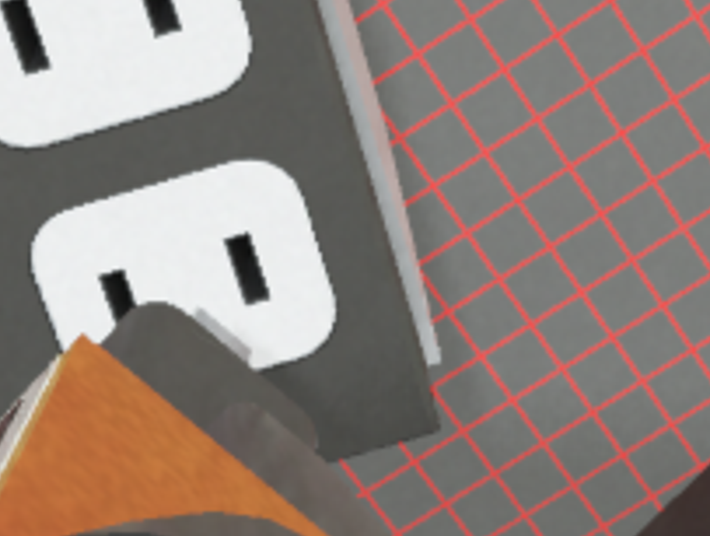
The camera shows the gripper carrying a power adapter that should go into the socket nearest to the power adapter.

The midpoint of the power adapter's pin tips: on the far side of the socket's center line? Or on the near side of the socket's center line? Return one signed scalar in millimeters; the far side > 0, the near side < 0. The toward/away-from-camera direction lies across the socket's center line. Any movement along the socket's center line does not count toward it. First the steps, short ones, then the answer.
Tip at (173, 381), socket at (184, 287)
Gap along the axis ≈ 16.6 mm
Pushed straight in, it lands at (180, 306)
Its miss has a component of 19.6 px to the far side
Scale that way ≈ 9.43 px/mm
Offset = 19.6 / 9.43 = 2.1 mm
Final answer: 2.1

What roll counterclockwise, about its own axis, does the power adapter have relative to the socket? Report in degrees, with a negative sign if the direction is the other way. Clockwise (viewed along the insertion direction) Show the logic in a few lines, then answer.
Across its tip, its midline runs from (146, 359) to (200, 404)
Matched to the socket, that would run from (163, 349) to (184, 413)
So it's rolled about 32° counterclockwise
Final answer: 32

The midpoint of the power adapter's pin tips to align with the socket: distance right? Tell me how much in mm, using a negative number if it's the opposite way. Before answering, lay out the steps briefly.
Tip at (173, 381), socket at (184, 287)
Gap along the axis ≈ 16.6 mm
Pushed straight in, it lands at (180, 306)
Its miss has a component of 3.0 px left
Scale that way ≈ 10.28 px/mm
Offset = 3.0 / 10.28 = 0.3 mm
Final answer: 0.3

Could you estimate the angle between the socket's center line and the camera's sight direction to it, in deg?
23°

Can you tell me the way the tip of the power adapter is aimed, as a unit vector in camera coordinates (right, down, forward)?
[0.00, -0.23, 0.97]
